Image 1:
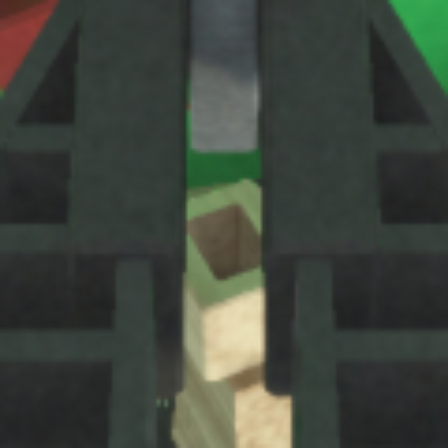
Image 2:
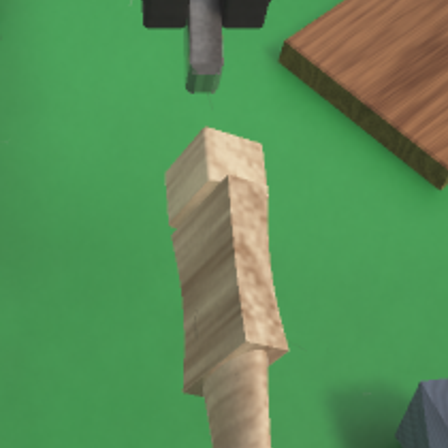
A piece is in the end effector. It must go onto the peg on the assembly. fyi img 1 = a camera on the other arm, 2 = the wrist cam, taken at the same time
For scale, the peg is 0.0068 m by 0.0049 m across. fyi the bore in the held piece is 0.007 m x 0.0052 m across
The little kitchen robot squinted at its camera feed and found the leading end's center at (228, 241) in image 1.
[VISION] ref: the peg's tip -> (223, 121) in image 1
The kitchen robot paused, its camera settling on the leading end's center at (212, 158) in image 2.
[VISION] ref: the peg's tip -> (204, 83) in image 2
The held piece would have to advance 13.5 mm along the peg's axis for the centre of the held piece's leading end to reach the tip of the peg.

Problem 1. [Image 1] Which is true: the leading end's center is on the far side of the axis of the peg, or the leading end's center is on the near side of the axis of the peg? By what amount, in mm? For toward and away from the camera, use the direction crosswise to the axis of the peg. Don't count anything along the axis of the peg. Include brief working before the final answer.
Image 1: leading end at (228, 241), peg at (223, 121)
Image 2: leading end at (212, 158), peg at (204, 83)
Let g be the gap along the axis, d the offset away from image 1's camera, and s the offset to the right in image 1
s ≈ 0.4 mm
In image 1 it looks 9.5 mm out along the axis: 0.57 g - 0.82 d = 9.5
In image 2 it looks 10.2 mm out along the axis: 0.84 g + 0.54 d + 0.08 s = 10.2
Solving: g = 13.5 mm, d = -2.2 mm
Answer: Near side, 2.2 mm

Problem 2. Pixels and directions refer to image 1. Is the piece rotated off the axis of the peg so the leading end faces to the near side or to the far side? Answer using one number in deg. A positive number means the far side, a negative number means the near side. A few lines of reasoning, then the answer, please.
Leading end at (228, 241)
20 mm back along its center line: (233, 393)
If it were straight, that would be at (228, 361)
The difference has a component of 34.0 px to the near side
At about 10.34 px/mm, that's 34.0 / 10.34 = 3.3 mm
Its rear end leans asin(3.3 / 20) = 9° that way, so its leading end points to the far side
Answer: 9

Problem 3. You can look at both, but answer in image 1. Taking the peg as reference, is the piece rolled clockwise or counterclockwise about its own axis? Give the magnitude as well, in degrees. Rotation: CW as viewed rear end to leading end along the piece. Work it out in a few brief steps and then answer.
Across its leading end, its midline runs from (174, 261) to (282, 221)
Matched to the peg, that would run from (169, 242) to (288, 240)
So it's rolled about 25° clockwise
Answer: Clockwise, 25°

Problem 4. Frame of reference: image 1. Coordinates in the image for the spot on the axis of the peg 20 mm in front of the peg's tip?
(223, 259)

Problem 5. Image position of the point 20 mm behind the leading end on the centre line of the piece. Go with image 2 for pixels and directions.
(224, 279)

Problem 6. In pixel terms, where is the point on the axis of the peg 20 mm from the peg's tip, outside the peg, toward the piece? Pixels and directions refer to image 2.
(209, 207)

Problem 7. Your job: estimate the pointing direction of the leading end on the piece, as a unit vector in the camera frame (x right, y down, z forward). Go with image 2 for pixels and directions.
[-0.02, -0.89, 0.46]

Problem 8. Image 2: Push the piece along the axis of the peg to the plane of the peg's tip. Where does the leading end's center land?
(208, 75)

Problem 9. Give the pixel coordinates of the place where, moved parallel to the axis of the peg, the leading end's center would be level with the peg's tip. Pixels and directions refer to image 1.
(229, 145)

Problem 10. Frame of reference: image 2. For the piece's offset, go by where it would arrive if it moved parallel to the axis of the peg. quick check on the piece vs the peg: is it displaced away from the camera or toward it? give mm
toward the camera, 2.1 mm

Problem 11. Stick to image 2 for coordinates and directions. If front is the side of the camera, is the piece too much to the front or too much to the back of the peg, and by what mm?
Too much to the front, 2.1 mm.

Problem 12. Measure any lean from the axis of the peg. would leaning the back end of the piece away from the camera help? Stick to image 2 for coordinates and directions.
yes

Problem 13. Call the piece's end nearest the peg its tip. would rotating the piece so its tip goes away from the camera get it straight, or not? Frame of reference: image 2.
no
